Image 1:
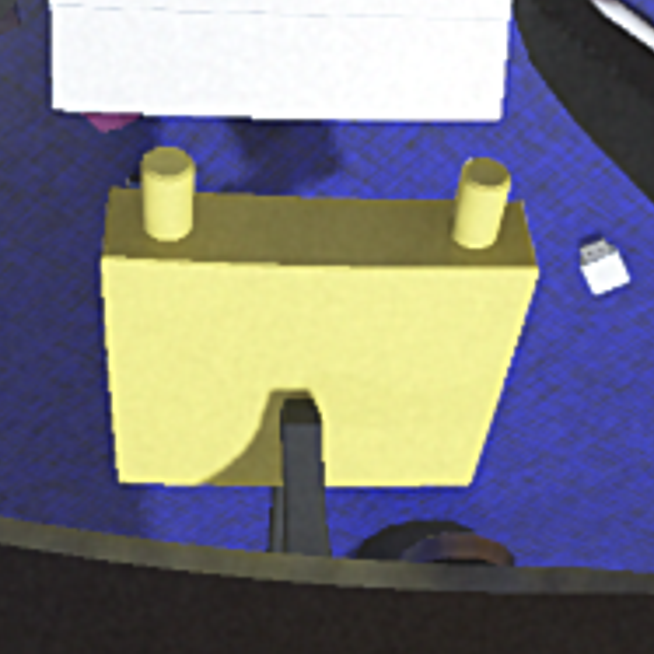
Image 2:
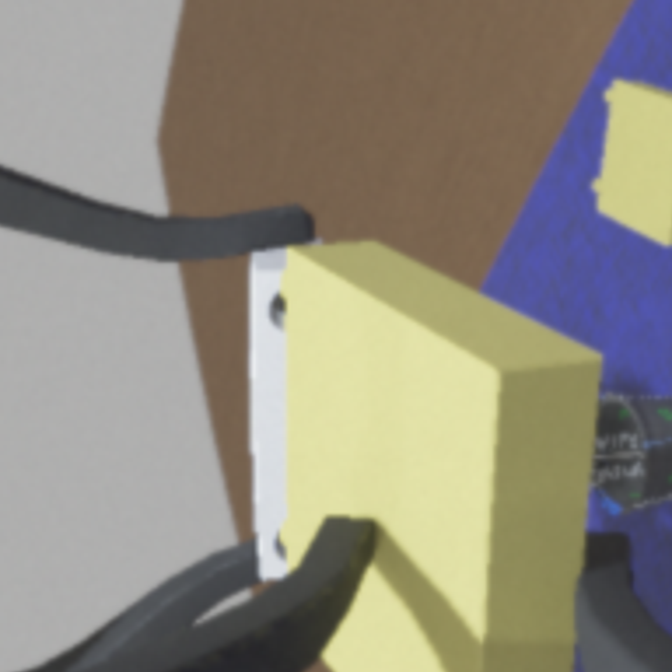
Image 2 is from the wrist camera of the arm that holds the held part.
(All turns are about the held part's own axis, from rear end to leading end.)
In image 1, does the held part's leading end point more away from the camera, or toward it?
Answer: toward
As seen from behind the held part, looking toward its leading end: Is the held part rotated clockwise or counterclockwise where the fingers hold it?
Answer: clockwise
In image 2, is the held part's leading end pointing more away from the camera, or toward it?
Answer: away
